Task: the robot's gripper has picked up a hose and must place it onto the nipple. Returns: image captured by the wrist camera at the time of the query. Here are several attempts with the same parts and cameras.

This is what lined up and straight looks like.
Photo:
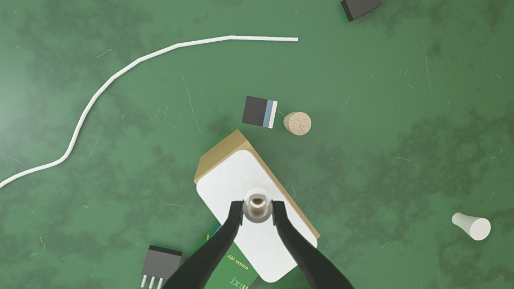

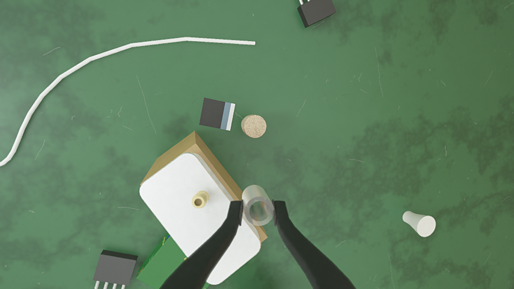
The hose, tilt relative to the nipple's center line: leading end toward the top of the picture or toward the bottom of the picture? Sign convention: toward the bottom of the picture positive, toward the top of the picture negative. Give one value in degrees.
-5
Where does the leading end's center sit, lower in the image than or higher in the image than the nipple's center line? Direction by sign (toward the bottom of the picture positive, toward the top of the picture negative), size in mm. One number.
-3
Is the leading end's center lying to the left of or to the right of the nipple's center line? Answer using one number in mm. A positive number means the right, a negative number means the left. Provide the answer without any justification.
+29
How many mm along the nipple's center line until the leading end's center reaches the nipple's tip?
Can't tell exactly when looking along the axis: roughly 0 to 9 mm. A look from the side would help.

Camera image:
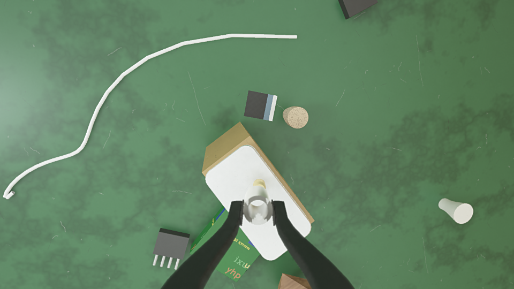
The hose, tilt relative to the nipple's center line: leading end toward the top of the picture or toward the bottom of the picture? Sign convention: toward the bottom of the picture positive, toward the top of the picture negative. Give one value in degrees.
0
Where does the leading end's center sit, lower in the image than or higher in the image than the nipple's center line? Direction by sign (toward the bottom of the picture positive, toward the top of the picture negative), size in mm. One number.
0
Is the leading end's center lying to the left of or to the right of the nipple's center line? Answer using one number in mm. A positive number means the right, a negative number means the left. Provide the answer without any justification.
-1
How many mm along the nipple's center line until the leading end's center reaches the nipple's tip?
Can't tell exactly when looking along the axis: roughly 10 to 28 mm. A look from the side would help.

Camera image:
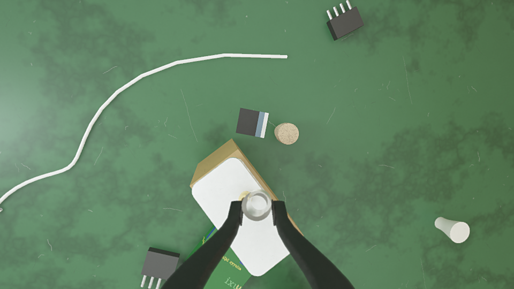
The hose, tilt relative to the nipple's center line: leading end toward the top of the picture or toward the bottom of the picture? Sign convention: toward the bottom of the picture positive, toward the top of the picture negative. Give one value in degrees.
+3
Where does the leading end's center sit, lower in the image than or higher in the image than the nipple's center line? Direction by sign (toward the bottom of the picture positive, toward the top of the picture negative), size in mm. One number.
-2
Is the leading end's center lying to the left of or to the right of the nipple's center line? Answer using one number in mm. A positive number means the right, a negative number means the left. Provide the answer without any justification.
+9
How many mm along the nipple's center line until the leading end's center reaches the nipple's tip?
Can't tell exactly when looking along the axis: roughly 9 to 27 mm. A look from the side would help.

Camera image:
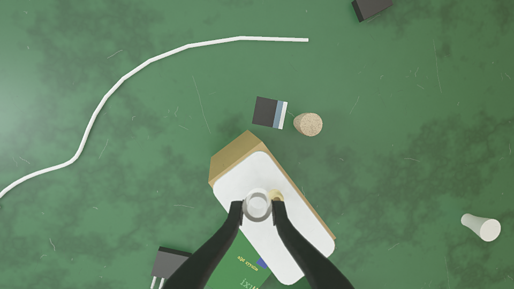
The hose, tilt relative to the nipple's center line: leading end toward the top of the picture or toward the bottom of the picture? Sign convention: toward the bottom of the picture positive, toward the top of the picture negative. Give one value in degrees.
+2
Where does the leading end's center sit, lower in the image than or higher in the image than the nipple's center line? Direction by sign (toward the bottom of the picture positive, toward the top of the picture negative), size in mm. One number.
0
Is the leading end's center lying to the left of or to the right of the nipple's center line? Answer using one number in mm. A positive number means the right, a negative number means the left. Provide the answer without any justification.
-10
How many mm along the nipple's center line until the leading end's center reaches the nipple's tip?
Can't tell exactly when looking along the axis: roughly 0 to 4 mm. A look from the side would help.

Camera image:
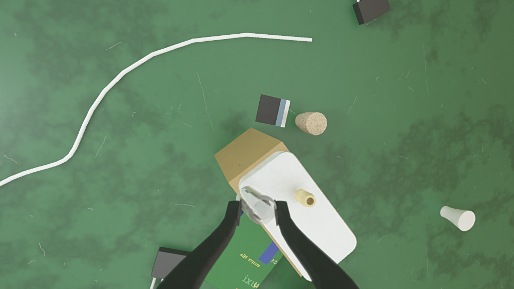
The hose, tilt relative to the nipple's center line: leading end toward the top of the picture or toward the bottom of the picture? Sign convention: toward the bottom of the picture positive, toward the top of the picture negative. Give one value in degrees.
-2
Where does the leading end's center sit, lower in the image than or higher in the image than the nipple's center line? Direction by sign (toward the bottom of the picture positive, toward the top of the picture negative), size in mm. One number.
-3
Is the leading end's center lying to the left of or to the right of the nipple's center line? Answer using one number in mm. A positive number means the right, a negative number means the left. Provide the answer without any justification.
-33
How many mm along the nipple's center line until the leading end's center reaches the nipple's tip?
1 mm

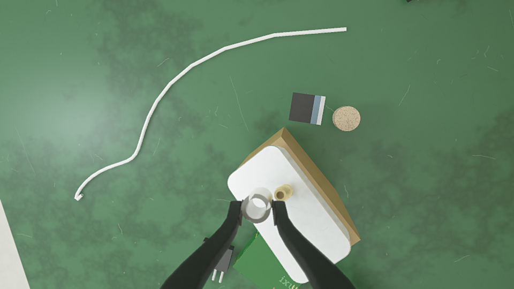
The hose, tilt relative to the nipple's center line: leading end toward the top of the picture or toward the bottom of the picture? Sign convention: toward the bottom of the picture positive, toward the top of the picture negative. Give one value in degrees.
0
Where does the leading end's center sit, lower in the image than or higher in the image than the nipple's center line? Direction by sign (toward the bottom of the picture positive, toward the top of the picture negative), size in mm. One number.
+2
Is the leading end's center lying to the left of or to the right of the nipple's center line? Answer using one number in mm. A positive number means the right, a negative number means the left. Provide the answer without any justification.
-10
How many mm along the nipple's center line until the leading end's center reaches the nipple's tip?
Can't tell exactly when looking along the axis: roughly 0 to 4 mm. A look from the side would help.

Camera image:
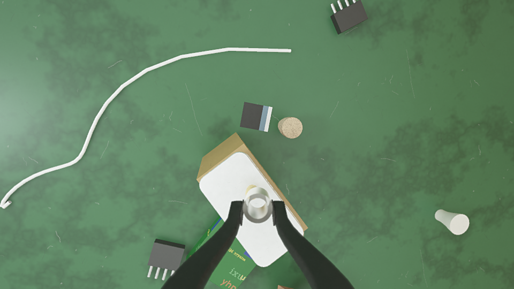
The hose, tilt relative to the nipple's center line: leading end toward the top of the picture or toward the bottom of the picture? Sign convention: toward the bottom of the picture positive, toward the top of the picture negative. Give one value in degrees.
0
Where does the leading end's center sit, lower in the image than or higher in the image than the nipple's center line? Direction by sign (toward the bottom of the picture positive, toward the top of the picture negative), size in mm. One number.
-1
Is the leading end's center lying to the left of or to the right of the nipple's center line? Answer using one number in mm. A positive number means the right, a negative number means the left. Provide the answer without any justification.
+4
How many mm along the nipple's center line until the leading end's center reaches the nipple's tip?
Can't tell exactly when looking along the axis: roughly 13 to 31 mm. A look from the side would help.
